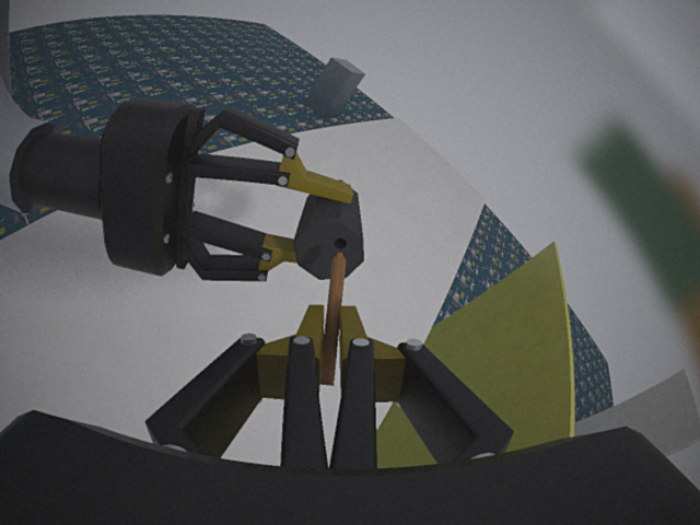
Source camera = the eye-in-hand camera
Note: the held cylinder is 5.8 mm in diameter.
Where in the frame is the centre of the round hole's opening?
(340, 243)
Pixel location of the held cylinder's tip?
(340, 253)
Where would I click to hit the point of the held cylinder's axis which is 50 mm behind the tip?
(327, 374)
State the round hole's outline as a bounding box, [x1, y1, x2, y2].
[334, 237, 346, 249]
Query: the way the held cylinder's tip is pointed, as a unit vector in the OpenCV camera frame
[0.09, -0.92, 0.39]
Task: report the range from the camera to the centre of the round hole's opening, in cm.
14.8 cm
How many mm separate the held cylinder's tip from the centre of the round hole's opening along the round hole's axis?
16.9 mm
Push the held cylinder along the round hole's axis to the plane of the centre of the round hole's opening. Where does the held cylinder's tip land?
(340, 235)
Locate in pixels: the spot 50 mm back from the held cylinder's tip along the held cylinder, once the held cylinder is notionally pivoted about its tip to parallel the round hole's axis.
(338, 339)
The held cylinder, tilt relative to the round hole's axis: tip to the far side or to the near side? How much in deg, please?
Near side, 35°
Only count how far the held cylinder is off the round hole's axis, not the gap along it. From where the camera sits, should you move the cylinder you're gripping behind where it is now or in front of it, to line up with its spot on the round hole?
Behind
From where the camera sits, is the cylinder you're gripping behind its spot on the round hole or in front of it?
In front
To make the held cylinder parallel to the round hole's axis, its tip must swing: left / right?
Left
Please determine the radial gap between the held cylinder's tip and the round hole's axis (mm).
4.4 mm
